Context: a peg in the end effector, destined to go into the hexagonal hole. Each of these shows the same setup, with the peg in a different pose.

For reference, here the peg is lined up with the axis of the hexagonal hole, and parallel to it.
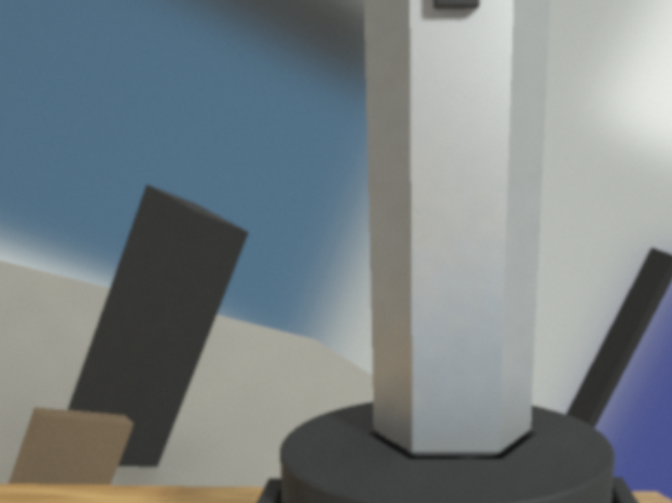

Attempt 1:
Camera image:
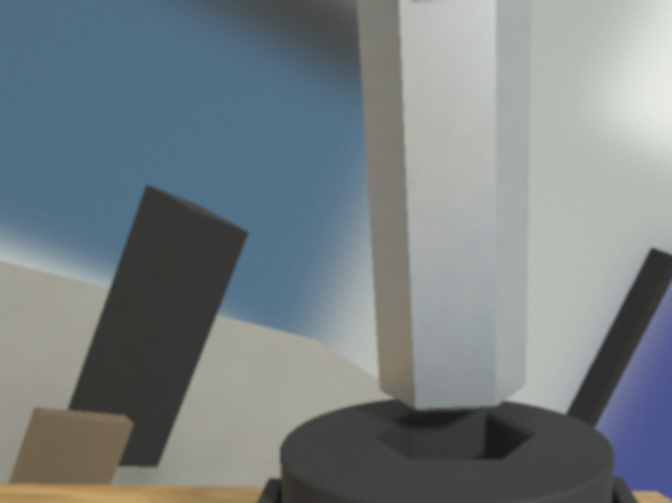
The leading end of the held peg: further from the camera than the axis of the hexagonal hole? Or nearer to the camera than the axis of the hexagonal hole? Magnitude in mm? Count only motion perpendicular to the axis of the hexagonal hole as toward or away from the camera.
further, 16.0 mm
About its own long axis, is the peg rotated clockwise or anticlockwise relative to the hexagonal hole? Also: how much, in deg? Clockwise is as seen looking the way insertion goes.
0°
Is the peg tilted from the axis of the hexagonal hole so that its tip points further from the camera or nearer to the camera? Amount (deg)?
further, 2°
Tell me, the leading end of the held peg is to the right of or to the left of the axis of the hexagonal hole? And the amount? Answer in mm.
0.0 mm

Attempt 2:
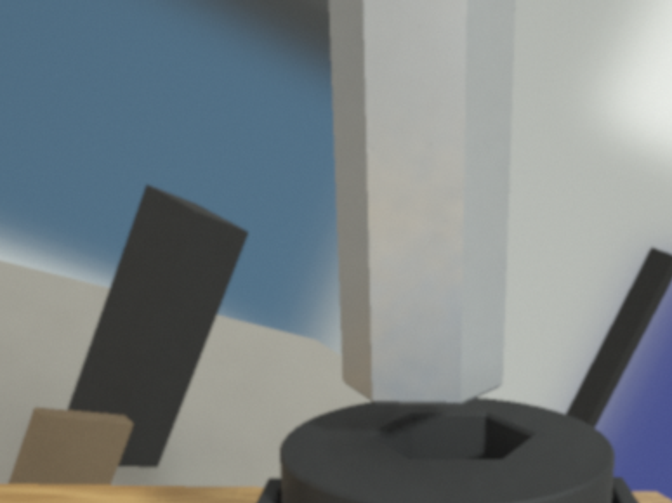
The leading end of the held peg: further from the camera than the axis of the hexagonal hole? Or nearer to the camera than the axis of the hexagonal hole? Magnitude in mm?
nearer, 1.1 mm
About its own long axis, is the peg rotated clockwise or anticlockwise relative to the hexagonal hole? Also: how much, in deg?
clockwise, 5°
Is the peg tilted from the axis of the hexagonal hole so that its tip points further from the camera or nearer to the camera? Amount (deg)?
0°
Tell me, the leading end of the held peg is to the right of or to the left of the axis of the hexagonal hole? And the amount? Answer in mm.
left, 7.9 mm

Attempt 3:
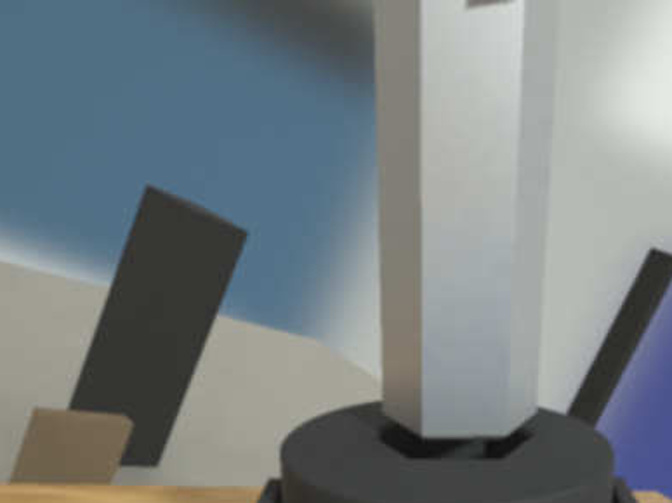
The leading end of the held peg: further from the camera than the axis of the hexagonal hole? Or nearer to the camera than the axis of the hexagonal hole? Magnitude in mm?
further, 4.3 mm
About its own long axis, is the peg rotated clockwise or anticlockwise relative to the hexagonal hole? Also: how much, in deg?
0°
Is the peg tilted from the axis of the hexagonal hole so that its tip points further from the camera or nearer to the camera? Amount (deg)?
further, 2°
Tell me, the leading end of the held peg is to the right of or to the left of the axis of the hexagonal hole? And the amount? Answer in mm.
right, 1.9 mm

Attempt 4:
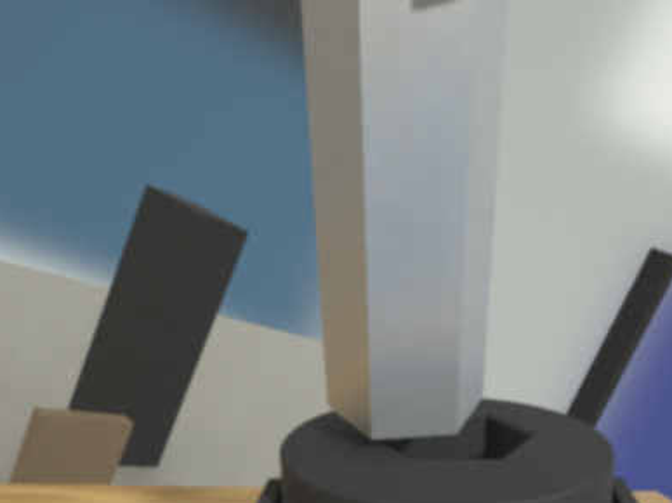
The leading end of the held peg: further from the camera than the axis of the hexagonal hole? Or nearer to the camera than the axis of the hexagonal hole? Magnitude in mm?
further, 2.2 mm
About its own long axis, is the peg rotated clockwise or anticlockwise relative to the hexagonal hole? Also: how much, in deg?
anticlockwise, 7°
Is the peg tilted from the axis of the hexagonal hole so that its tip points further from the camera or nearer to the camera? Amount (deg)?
further, 13°
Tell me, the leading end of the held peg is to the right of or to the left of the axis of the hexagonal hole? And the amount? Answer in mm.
left, 12.2 mm
